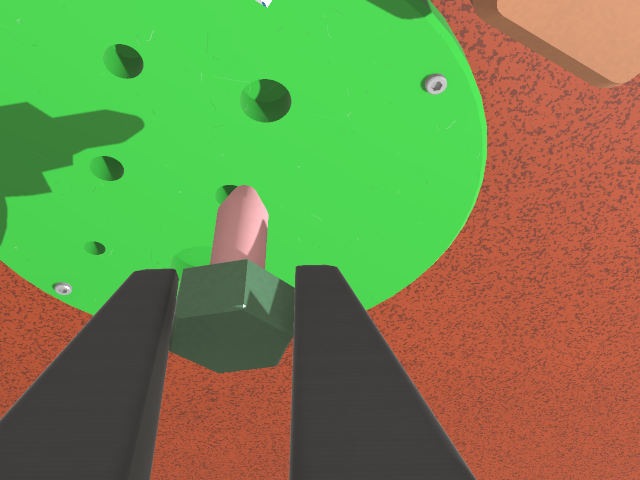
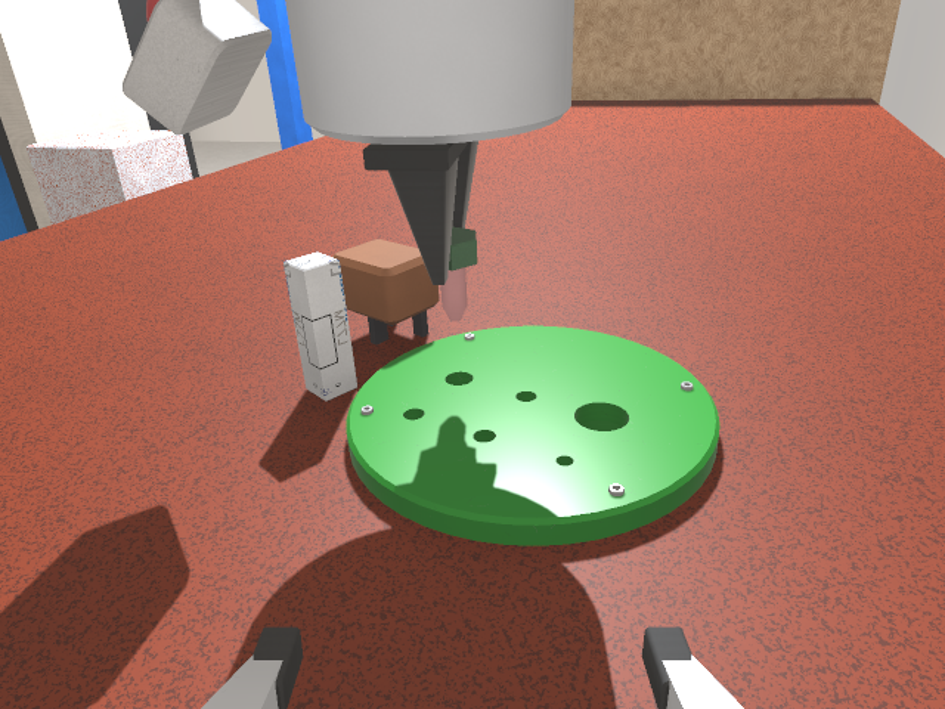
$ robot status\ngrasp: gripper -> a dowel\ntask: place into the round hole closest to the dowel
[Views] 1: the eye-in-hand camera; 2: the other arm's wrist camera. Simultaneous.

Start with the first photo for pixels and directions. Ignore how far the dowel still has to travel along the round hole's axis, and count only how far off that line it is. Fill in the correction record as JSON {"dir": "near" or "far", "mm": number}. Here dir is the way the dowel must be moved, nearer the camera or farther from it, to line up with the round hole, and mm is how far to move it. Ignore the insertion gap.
{"dir": "near", "mm": 1.5}
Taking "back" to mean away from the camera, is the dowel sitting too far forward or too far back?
too far back
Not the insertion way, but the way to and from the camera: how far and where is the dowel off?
1.5 mm too far from the camera
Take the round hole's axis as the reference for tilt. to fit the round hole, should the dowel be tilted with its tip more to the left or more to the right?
left
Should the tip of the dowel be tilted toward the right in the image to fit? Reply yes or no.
no
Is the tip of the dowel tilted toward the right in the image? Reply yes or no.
yes
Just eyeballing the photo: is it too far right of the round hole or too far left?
It's too far left.
